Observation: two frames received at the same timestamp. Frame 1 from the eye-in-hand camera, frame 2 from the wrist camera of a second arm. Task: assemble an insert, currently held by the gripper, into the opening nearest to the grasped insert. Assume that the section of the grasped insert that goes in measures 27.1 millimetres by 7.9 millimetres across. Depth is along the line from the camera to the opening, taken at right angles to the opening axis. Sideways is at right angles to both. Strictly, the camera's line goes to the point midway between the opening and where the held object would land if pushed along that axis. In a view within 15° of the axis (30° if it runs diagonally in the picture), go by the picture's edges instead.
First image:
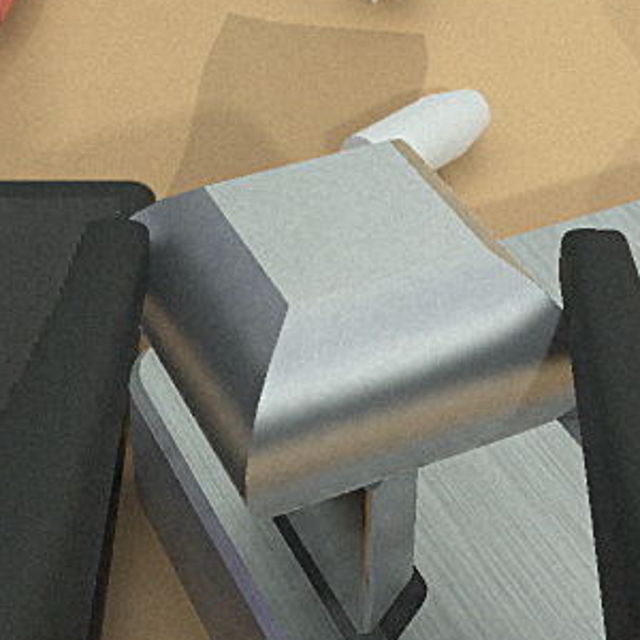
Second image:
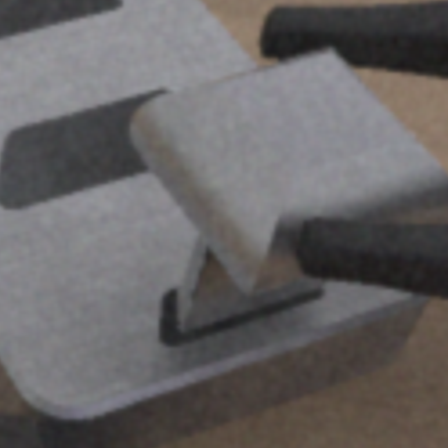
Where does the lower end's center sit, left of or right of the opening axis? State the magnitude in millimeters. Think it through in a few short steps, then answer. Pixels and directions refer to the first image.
Lower end at (337, 529), opening at (342, 541)
Gap along the axis ≈ 2.5 mm
Pushed straight in, it lands at (337, 548)
Its miss has a component of 4.7 px left
Scale that way ≈ 10.23 px/mm
Offset = 4.7 / 10.23 = 0.5 mm
=> 0.5 mm left
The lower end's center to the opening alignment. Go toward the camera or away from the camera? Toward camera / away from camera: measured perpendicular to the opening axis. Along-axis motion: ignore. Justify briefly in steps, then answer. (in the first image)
The first image: lower end at (337, 529), opening at (342, 541)
The second image: lower end at (241, 291), opening at (231, 298)
Let g be the gap along the axis, d the offset away from the first image's camera, and s the offset to the right in the first image
s ≈ -0.5 mm
In the first image it looks 1.1 mm out along the axis: 0.69 g + 0.72 d = 1.1
In the second image it looks 1.6 mm out along the axis: 0.68 g - 0.27 d + 0.68 s = 1.6
Solving: g = 2.5 mm, d = -0.9 mm
=> Away
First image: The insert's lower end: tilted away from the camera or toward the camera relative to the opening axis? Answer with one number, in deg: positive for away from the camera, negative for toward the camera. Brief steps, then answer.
Lower end at (337, 529)
30 mm back along its center line: (341, 283)
If it were straight, that would be at (341, 283)
The difference has a component of 0.0 px toward the camera
At about 7.03 px/mm, that's 0.0 / 7.03 = 0.0 mm
Its rear end leans asin(0.0 / 30) = 0° that way
=> 0
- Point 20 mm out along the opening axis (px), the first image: (344, 385)
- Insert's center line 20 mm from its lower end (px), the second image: (277, 199)
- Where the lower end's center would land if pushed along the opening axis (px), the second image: (237, 301)
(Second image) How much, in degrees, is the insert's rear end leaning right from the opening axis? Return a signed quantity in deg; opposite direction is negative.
0
